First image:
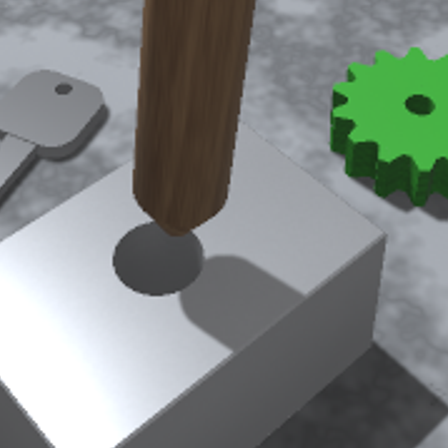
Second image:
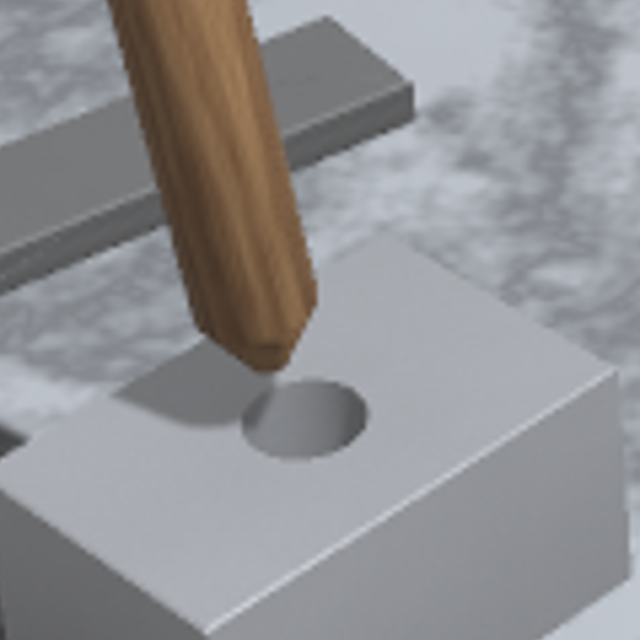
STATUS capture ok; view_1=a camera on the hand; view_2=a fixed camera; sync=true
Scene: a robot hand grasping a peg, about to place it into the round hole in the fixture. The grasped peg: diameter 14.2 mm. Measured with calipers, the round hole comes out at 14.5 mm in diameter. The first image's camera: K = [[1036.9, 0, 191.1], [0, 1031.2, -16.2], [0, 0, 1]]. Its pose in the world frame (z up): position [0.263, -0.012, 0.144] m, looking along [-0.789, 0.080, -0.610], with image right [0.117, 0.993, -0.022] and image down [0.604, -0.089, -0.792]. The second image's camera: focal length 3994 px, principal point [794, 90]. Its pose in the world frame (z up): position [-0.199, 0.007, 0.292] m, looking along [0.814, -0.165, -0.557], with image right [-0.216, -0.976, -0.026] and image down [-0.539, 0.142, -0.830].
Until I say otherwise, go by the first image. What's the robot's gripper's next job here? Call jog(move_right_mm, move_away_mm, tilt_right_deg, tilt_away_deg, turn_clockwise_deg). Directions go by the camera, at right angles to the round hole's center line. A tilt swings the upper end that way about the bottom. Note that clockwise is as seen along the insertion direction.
jog(-3.0, 0.6, -6, -1, 0)
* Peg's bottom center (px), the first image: [176, 226]
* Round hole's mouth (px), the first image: [158, 257]
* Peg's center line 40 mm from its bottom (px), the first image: [197, 22]
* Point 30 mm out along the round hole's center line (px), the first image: [149, 122]
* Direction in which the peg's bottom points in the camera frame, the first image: [-0.08, 0.80, 0.59]
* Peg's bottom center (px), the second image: [270, 362]
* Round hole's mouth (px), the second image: [304, 419]
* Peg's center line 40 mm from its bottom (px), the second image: [196, 73]
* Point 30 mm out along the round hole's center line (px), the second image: [278, 202]
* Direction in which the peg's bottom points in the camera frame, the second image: [0.12, 0.81, 0.58]
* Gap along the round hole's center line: 8.0 mm
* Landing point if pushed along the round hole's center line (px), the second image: [277, 419]
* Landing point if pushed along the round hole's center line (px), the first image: [178, 259]
